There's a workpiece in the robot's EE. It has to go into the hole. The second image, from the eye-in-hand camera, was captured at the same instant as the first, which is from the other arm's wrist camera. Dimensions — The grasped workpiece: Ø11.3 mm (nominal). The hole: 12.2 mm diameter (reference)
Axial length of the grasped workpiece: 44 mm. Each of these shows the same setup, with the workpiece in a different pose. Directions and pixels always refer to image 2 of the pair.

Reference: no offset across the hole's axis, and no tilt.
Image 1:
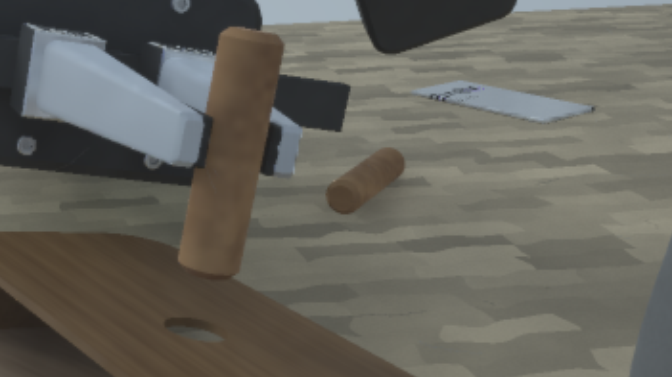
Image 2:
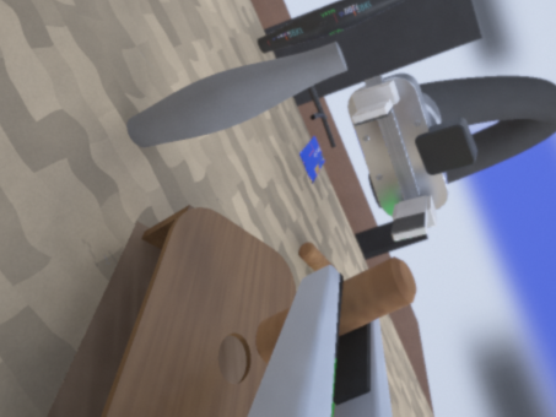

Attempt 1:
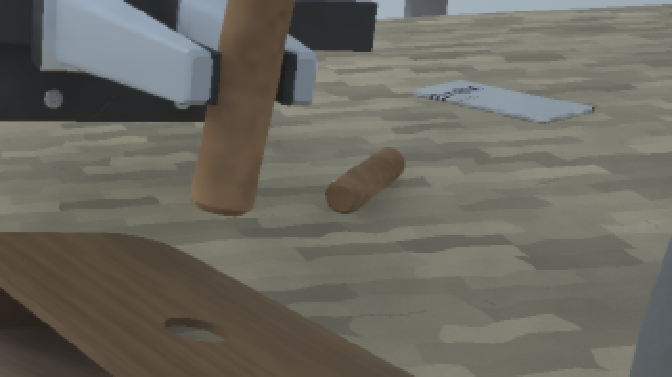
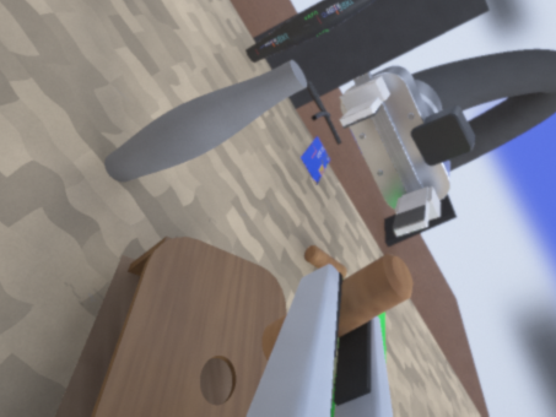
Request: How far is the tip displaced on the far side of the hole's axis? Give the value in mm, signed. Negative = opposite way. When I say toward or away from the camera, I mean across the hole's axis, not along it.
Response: 0.1
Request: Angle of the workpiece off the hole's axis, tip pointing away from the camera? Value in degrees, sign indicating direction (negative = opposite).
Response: 0
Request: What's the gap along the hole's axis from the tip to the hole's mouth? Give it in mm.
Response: 22.7 mm
